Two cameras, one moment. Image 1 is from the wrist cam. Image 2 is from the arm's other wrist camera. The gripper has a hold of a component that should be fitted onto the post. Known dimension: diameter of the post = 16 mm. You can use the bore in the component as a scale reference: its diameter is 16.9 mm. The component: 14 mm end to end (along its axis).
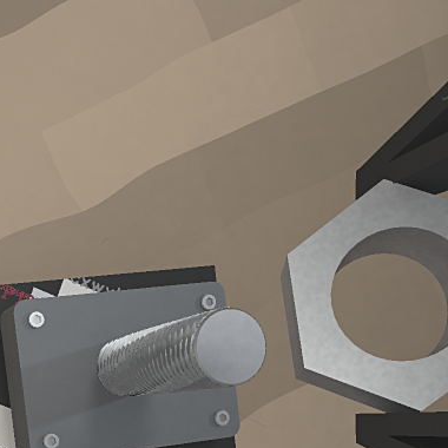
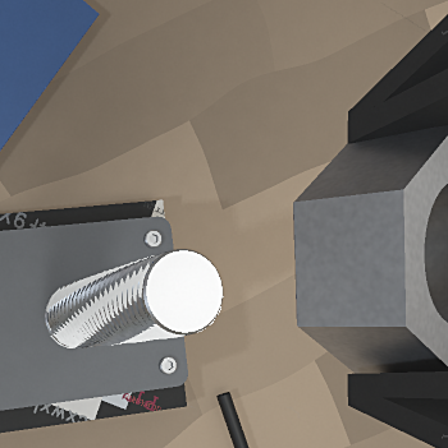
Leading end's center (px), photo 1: (382, 313)
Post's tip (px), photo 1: (231, 346)
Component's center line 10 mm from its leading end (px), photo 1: (396, 299)
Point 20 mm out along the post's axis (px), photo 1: (285, 336)
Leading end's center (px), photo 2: (350, 259)
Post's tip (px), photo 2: (184, 291)
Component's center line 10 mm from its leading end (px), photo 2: (428, 254)
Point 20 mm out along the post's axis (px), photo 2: (240, 278)
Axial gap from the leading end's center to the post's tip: 47.1 mm
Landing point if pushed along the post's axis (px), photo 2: (188, 294)
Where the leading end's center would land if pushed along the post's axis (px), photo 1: (227, 343)
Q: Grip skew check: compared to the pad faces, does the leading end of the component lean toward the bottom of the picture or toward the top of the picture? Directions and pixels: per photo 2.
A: Up
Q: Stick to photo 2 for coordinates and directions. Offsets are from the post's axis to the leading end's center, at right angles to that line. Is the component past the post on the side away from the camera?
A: Yes
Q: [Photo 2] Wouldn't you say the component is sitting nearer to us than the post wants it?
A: No
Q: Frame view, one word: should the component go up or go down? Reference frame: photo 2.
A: up
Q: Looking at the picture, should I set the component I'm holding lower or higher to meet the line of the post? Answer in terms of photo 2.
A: higher
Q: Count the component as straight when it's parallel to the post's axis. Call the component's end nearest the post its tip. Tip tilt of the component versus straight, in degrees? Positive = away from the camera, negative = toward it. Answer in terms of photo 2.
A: -24.9°
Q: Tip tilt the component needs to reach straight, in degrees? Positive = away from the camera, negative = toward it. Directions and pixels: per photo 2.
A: +24.9°
